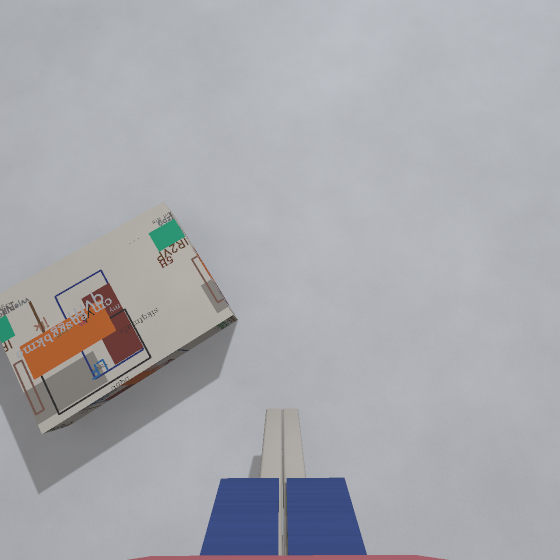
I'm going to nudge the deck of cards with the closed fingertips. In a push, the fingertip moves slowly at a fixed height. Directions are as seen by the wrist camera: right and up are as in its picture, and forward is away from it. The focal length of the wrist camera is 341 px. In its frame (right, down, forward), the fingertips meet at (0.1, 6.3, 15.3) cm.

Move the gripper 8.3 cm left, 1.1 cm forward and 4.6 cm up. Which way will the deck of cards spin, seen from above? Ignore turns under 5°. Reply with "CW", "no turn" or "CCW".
no turn

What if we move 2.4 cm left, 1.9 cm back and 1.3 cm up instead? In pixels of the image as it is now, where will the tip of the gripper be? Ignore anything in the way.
(220, 405)
